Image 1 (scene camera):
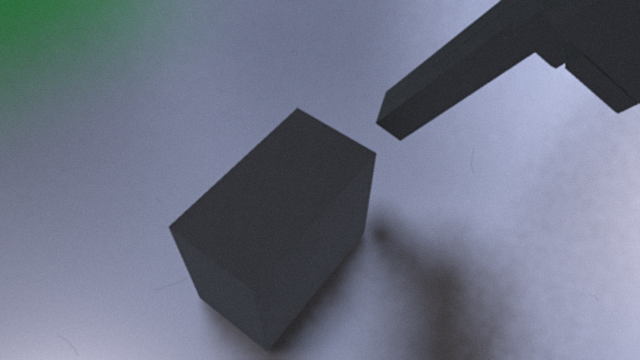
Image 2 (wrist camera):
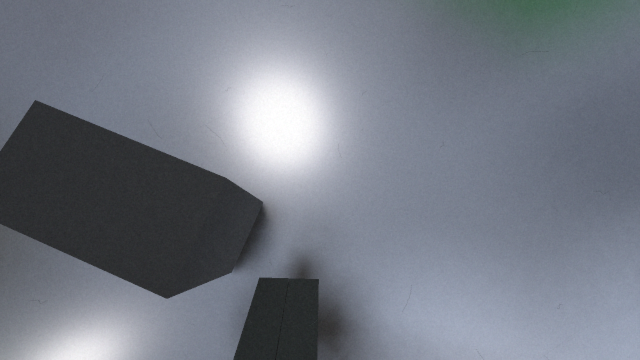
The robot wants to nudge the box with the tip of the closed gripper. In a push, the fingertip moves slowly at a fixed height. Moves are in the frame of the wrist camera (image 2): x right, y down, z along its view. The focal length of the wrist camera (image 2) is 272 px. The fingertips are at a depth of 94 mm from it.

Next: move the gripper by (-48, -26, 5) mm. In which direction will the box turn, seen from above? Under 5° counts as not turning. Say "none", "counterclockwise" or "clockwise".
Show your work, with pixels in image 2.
The push goes from (289, 293) to (161, 217).
In image 2, it goes mostly left.
The center of mass is at (153, 203). Projected to the push's height, it's at (128, 198).
The push's line passes through the center of mass.
Pushing left, through the center of mass, slides it with almost no turn.
Answer: none

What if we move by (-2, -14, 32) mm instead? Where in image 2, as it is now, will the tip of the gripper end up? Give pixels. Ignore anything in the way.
(292, 235)
